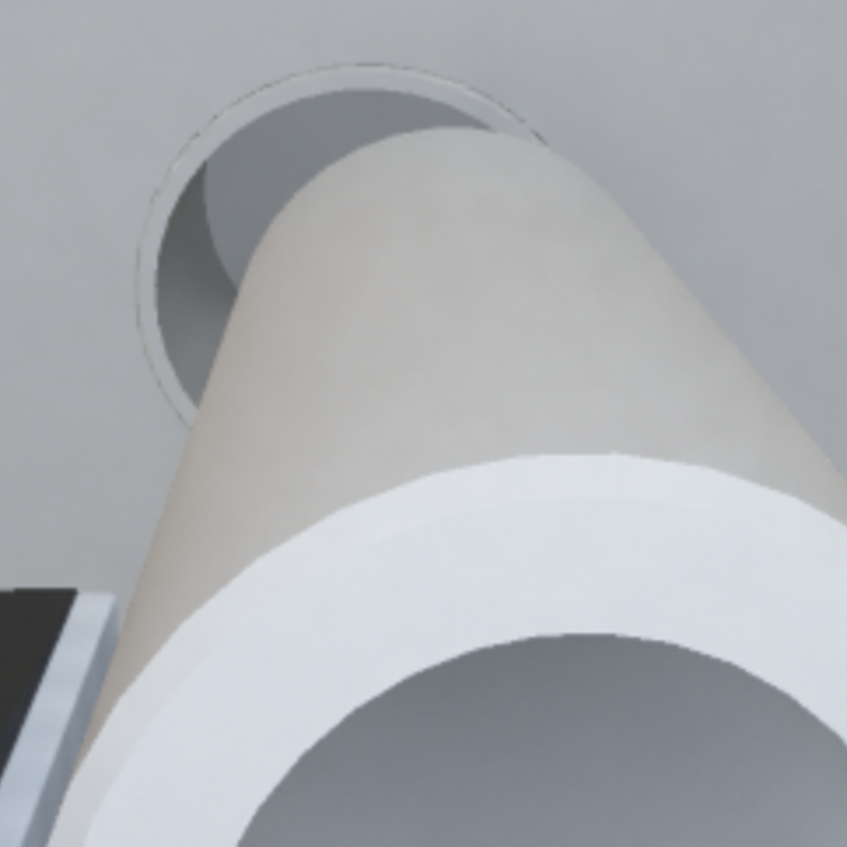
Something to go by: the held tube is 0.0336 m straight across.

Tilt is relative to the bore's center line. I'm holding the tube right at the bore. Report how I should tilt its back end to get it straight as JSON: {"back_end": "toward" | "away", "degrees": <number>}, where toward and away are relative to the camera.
{"back_end": "away", "degrees": 9.9}

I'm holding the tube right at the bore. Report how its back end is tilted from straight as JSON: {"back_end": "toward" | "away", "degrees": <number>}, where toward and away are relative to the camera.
{"back_end": "toward", "degrees": 9.9}

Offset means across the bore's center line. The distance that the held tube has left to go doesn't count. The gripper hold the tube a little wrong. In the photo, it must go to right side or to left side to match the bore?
Left side

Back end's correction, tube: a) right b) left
b
